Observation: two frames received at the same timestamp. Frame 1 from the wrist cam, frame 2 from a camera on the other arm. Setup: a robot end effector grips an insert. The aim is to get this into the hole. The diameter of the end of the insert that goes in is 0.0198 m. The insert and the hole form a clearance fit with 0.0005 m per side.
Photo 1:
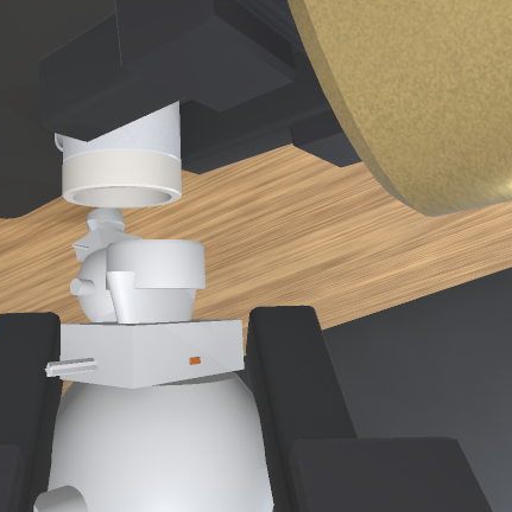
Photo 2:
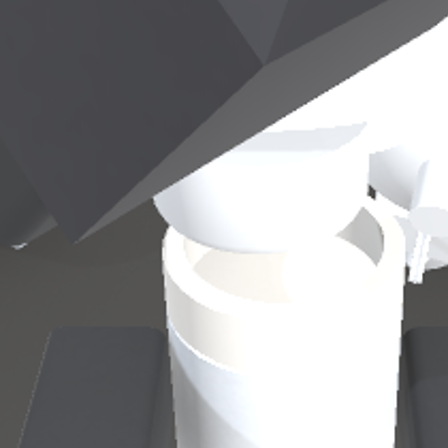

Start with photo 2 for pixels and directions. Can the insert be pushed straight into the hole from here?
Not yet. Move the insert 2.2 mm right and 7.1 mm away from the camera. Then push it straight in.
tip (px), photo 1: [155, 244]
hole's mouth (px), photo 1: [122, 198]
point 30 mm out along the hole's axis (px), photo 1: [122, 344]
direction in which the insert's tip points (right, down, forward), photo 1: [-0.01, -0.98, 0.20]
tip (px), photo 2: [260, 192]
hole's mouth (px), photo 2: [284, 238]
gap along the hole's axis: 10.3 mm
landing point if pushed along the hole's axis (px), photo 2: [262, 281]
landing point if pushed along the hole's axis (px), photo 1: [154, 194]
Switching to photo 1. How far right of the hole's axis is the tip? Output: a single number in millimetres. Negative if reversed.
6.7
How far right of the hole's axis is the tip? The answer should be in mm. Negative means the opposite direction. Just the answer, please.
6.7
